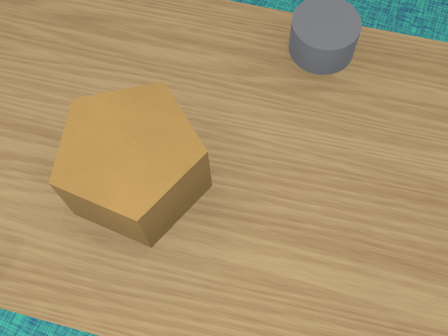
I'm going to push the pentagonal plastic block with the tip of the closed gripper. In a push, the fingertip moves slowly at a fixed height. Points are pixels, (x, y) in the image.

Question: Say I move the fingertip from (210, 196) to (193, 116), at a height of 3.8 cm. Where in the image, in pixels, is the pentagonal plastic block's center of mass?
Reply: (134, 163)

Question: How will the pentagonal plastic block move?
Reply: It slides, and turns counterclockwise by about 35° (seen from above).
